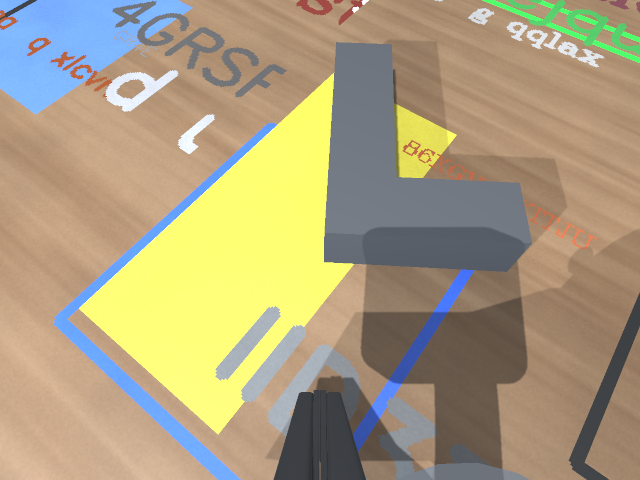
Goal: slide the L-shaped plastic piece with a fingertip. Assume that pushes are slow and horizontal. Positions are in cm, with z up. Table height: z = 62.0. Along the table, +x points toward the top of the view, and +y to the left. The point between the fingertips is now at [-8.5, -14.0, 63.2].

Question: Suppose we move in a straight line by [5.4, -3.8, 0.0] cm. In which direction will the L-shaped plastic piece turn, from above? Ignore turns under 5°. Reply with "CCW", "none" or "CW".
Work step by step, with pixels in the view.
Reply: The push goes from [319, 412] to [448, 215].
In the view, it goes mostly up.
The center of mass is at [386, 167]. Projected to the push's height, it's at [388, 161].
The push's line passes right of the center of mass.
Pushing up, right of the center of mass, turns it counterclockwise.
Answer: CCW

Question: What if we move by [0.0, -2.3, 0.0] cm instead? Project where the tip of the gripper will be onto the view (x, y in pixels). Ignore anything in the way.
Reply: [417, 412]
